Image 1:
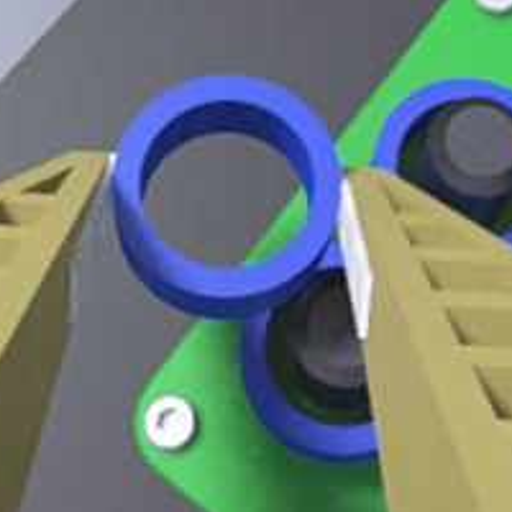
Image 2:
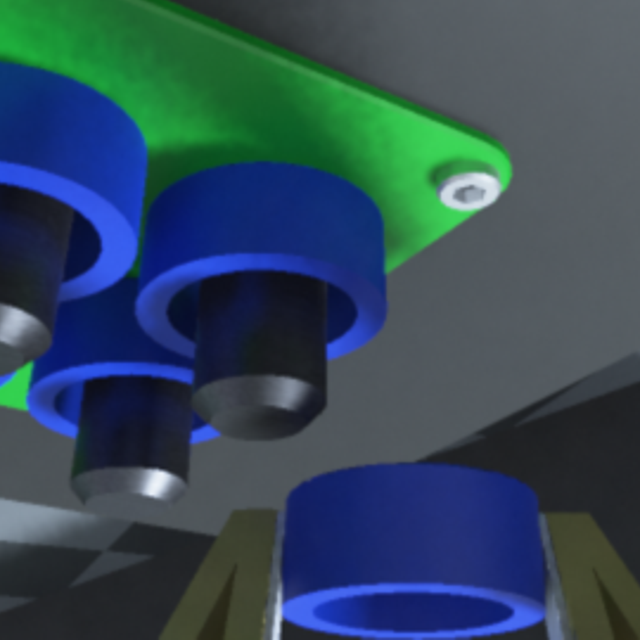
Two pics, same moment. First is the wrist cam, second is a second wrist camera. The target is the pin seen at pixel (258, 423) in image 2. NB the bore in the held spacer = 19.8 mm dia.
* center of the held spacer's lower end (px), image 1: x=225, y=211
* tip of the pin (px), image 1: x=348, y=325
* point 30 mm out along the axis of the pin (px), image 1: x=366, y=263
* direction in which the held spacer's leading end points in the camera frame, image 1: [-0.07, 0.49, 0.87]
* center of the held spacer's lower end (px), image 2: x=411, y=500
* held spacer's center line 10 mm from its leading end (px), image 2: x=413, y=606
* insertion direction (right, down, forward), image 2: [-0.03, -0.77, 0.63]
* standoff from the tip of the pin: 0.004 m
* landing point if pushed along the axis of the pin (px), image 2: x=409, y=463
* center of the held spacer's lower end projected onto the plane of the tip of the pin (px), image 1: x=226, y=220
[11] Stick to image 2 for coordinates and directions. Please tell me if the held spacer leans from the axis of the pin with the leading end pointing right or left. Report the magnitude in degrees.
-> right, 2°
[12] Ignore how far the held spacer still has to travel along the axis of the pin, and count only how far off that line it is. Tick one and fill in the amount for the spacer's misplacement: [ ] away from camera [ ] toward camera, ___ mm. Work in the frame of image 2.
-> Away from camera, 12 mm
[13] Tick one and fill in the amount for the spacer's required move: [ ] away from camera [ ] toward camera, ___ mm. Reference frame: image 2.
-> Toward camera, 12 mm
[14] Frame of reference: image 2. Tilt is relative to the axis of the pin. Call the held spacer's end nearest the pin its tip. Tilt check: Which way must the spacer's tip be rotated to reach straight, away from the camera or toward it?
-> The tip must be rotated 2° away from the camera.
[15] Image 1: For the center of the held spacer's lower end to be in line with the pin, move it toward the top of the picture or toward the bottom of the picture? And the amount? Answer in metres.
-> down, 0.013 m
